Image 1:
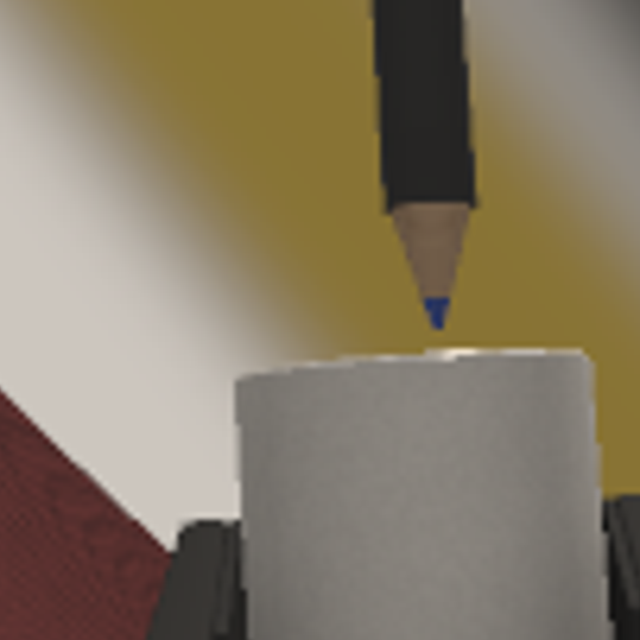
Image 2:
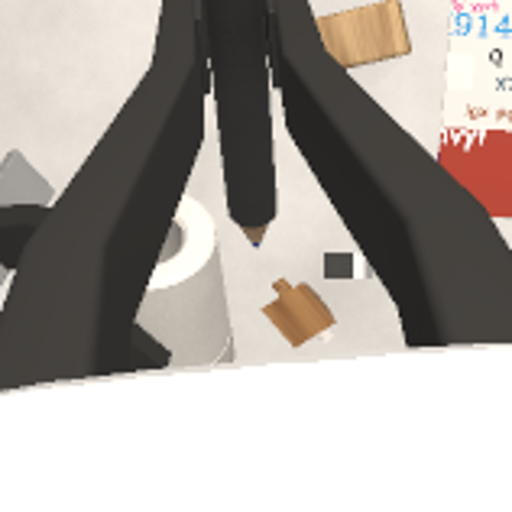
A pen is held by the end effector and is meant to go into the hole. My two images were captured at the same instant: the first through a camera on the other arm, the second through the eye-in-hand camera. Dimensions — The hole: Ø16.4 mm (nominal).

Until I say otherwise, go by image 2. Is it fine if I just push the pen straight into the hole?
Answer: No. Move the pen 23.1 mm left and 12.5 mm farther from the camera. Then slide it straight in.
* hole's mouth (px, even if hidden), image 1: (412, 368)
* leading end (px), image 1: (438, 329)
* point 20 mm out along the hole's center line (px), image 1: (398, 145)
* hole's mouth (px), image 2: (146, 235)
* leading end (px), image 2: (256, 246)
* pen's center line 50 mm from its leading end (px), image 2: (240, 74)
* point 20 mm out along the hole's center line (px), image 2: (134, 178)
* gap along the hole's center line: 5.9 mm
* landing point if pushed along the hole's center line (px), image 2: (258, 262)
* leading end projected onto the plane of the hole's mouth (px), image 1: (442, 386)
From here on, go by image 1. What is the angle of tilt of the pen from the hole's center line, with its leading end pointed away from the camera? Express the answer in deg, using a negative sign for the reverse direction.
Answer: 0.0
